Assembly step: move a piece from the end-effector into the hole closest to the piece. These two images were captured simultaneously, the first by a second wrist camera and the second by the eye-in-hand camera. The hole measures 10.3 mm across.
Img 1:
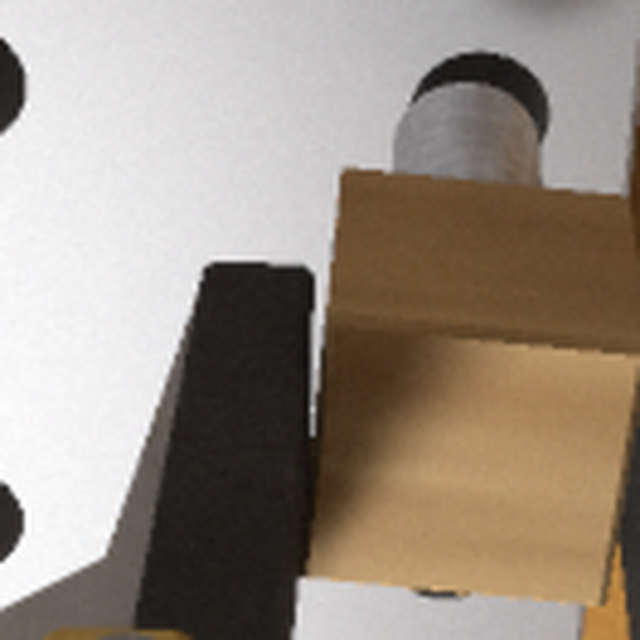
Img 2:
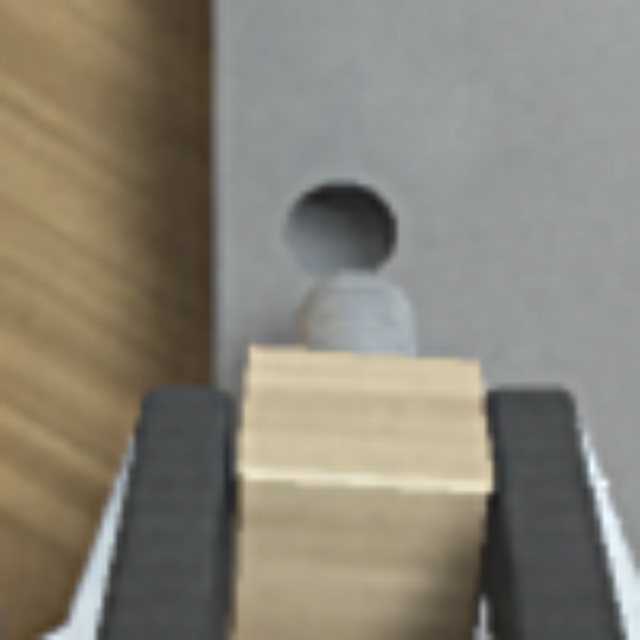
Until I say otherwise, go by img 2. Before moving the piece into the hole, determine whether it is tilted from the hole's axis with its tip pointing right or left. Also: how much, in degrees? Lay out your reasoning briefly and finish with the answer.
Tip at (354, 318)
30 mm back along its center line: (357, 554)
If it were straight, that would be at (357, 554)
The difference has a component of 0.0 px right
At about 14.62 px/mm, that's 0.0 / 14.62 = 0.0 mm
Its rear end leans asin(0.0 / 30) = 0° that way
So: 0 degrees

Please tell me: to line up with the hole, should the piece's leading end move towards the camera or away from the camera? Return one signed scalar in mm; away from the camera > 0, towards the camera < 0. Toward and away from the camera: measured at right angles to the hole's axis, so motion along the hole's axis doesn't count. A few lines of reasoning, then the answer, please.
Img 2: tip at (354, 318), hole at (341, 232)
Img 1: tip at (466, 142), hole at (479, 114)
Let g be the gap along the axis, d the offset away from img 2's camera, and s the offset to the right in img 2
s ≈ 1.2 mm
In img 2 it looks 7.2 mm out along the axis: 0.48 g + 0.88 d - 0.01 s = 7.2
In img 1 it looks 1.8 mm out along the axis: 0.5 g - 0.87 d - 0.06 s = 1.8
Solving: g = 9.2 mm, d = 3.2 mm
So: -3.2
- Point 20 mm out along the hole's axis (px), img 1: (483, 274)
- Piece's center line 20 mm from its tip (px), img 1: (468, 319)
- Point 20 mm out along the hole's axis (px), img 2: (340, 356)
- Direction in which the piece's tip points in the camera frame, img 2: [0.00, -0.30, 0.95]
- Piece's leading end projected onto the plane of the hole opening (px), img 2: (354, 263)
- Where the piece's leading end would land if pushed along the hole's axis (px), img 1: (465, 75)
